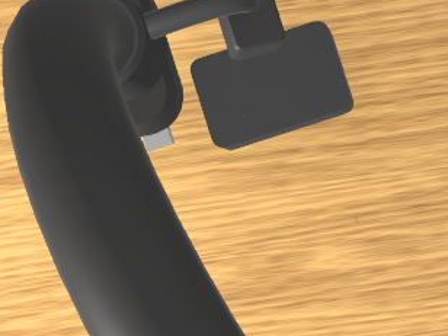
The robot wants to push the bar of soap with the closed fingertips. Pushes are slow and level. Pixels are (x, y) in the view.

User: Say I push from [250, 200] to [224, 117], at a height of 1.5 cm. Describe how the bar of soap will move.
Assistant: It slides, and turns clockwise by about 25° (seen from above).

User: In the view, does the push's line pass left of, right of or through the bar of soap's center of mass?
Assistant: Left of it

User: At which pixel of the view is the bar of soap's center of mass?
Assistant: [273, 86]

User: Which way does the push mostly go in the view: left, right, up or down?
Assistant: up
